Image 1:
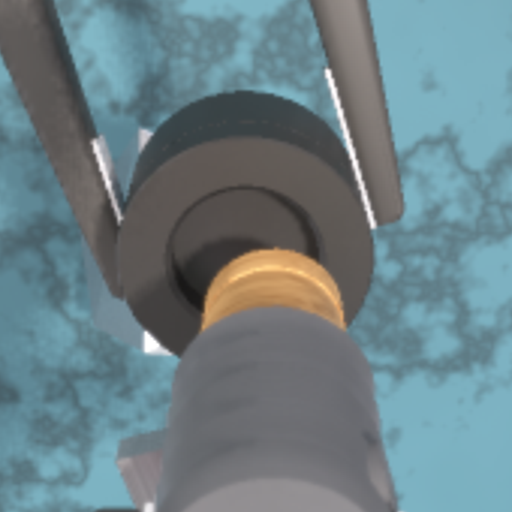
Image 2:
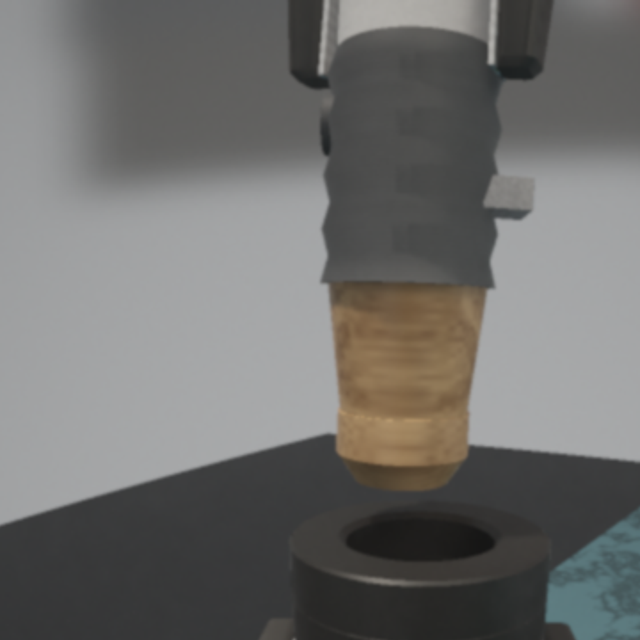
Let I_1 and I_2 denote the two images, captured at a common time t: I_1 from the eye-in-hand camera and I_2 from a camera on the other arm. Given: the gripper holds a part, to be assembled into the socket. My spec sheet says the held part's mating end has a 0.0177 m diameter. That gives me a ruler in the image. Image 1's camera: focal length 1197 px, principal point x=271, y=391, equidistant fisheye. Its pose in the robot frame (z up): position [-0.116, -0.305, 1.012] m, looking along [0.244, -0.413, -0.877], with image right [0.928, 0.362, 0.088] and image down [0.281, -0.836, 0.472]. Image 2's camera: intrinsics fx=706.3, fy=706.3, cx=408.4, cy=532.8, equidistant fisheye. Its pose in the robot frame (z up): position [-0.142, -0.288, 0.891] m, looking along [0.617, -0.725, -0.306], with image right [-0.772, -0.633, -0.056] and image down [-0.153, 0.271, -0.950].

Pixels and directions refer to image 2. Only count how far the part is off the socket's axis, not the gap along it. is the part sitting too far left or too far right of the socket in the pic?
too far left
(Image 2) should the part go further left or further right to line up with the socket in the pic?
further right
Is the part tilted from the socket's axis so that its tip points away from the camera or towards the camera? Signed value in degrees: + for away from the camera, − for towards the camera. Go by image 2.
1
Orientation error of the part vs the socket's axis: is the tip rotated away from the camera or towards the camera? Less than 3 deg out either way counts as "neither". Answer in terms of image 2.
neither
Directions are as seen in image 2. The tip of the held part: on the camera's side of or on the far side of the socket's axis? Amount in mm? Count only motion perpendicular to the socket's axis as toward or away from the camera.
Far side, 3.6 mm
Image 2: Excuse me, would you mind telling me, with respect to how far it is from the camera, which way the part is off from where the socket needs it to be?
Too far from the camera
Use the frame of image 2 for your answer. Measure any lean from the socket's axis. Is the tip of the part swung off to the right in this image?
No.
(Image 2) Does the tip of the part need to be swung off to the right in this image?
Yes.
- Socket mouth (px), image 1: x=245, y=261
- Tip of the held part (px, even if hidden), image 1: x=273, y=299
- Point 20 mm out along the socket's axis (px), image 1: x=246, y=327
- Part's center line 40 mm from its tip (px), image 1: x=273, y=465
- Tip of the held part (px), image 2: x=401, y=478
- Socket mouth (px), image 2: x=420, y=533
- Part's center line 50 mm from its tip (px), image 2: x=414, y=110
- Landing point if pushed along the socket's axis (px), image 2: x=401, y=525
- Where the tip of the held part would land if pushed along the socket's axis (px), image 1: x=271, y=279
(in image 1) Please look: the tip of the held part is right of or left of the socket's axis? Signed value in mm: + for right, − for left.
3.5
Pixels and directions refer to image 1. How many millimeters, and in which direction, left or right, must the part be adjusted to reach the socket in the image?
3.5 mm, left
